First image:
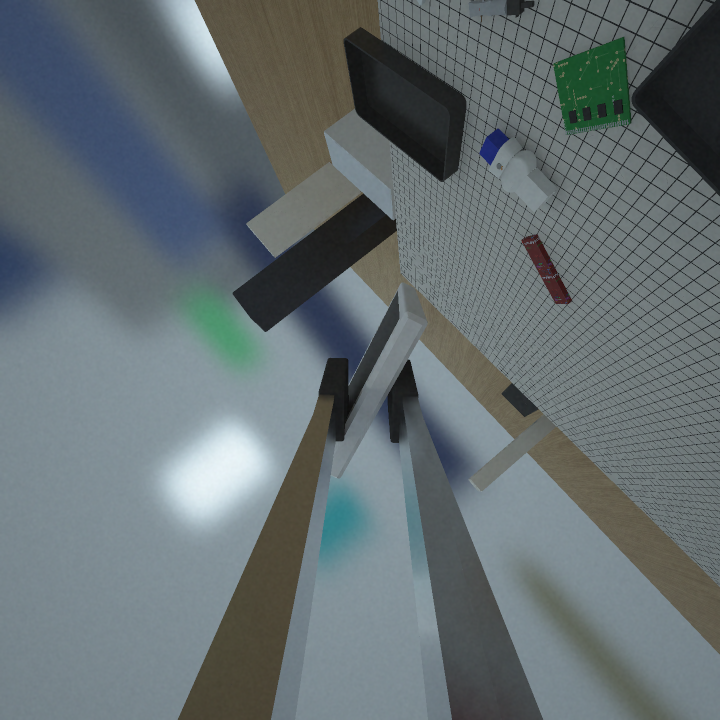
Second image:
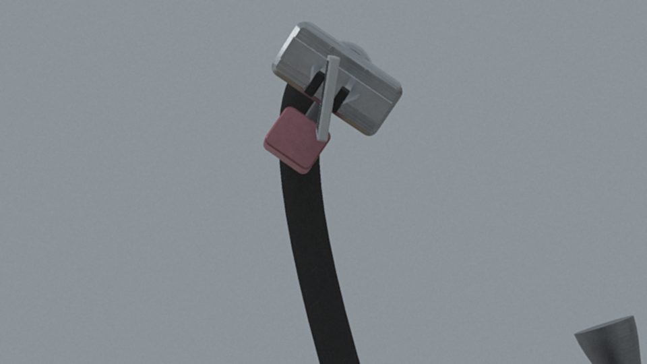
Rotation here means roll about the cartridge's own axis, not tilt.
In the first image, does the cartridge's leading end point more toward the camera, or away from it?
Away

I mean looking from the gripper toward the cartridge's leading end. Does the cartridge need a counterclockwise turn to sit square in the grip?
Yes

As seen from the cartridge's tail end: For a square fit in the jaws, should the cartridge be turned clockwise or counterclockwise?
Counterclockwise

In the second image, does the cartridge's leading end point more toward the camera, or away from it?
Toward
